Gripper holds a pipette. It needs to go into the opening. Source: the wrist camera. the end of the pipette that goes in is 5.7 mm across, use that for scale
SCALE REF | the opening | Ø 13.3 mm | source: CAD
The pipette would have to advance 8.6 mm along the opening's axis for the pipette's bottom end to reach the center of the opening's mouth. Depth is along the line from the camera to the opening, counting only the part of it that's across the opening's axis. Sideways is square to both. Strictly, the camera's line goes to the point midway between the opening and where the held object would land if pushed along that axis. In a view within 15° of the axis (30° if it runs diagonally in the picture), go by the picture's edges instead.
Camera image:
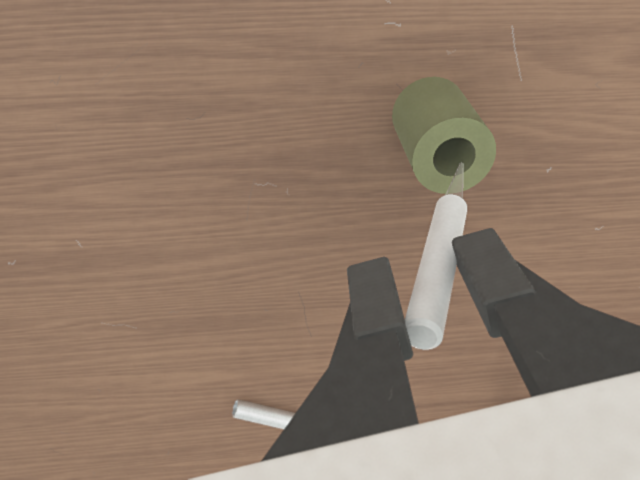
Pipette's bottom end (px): [461, 164]
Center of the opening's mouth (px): [454, 157]
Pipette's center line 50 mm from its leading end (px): [439, 259]
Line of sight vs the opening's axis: 32°
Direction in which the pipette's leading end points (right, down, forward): [0.28, -0.53, 0.80]
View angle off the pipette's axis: 26°
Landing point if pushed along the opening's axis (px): [453, 151]
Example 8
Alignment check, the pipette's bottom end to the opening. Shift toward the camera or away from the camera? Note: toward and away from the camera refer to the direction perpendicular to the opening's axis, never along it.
Away
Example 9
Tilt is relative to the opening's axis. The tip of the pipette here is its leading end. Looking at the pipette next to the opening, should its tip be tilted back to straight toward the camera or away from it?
Its tip should be tilted back toward the camera.
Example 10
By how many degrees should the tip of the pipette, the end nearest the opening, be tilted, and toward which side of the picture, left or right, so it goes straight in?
17° to the left
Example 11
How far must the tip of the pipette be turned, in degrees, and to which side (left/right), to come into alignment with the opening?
17 degrees, left
